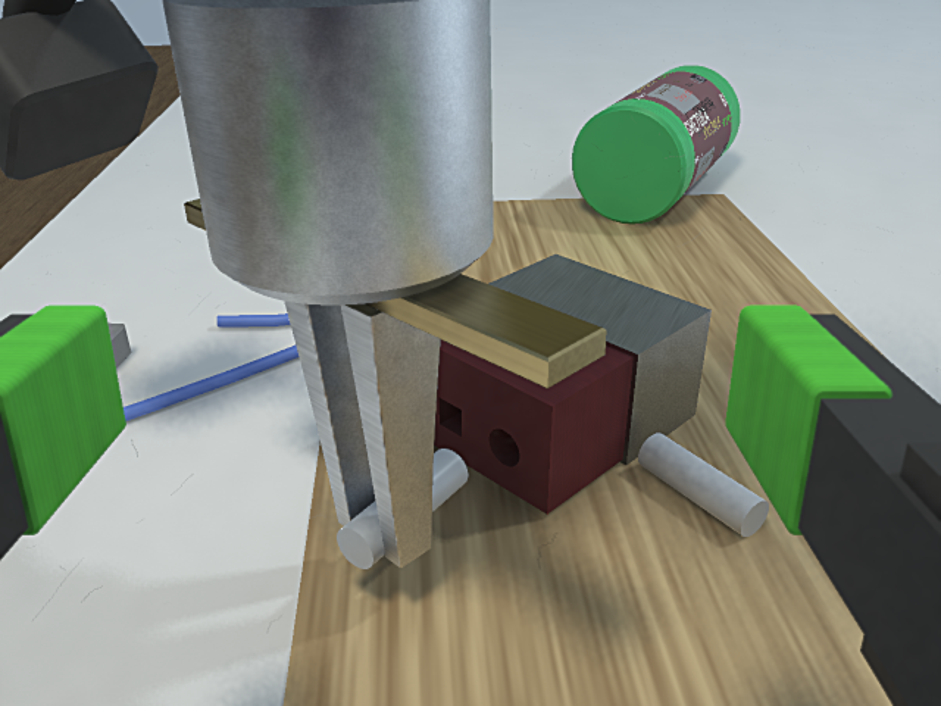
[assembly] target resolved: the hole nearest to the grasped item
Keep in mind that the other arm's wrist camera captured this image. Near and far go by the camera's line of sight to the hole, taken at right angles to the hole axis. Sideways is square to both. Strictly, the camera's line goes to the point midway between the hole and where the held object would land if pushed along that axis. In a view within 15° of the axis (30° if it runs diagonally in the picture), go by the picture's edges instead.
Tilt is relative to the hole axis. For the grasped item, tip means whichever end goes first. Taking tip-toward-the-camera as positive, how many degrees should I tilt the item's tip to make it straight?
7 degrees
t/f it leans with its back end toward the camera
true
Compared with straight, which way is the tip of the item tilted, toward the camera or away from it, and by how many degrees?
Away from the camera, 7°
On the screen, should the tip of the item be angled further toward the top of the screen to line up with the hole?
No
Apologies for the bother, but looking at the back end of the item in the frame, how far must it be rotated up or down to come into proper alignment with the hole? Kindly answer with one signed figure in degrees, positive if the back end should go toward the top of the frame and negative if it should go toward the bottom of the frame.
+7°
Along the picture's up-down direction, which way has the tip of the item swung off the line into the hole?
Upward
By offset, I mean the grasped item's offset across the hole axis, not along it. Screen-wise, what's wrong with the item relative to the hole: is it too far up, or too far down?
It's too far up on the screen.
